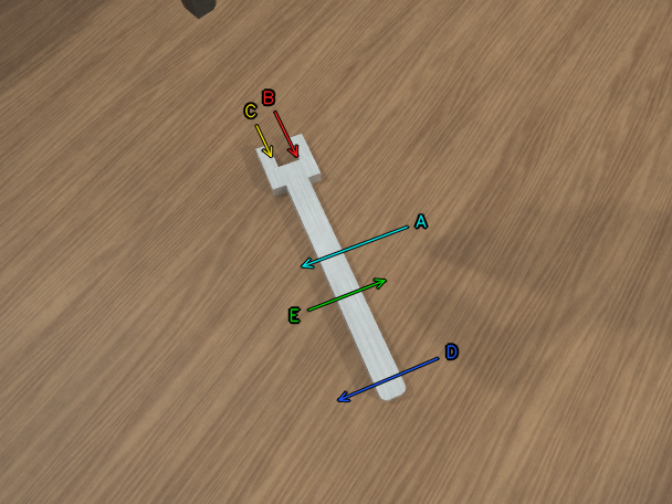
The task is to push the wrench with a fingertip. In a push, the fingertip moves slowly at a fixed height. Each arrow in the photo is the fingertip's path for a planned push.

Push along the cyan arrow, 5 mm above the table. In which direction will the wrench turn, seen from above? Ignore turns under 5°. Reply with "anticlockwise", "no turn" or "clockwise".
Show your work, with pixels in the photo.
The push goes from [407, 226] to [302, 266].
In the photo, it goes mostly left.
The center of mass is at [324, 244].
The push's line passes below the center of mass.
Pushing left, below the center of mass, turns it clockwise.
Answer: clockwise
